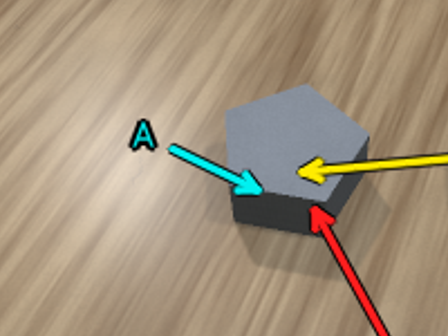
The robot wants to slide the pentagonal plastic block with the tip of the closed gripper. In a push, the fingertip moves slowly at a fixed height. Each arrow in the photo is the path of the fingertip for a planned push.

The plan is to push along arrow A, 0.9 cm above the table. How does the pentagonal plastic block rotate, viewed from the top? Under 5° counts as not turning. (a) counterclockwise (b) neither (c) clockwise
a
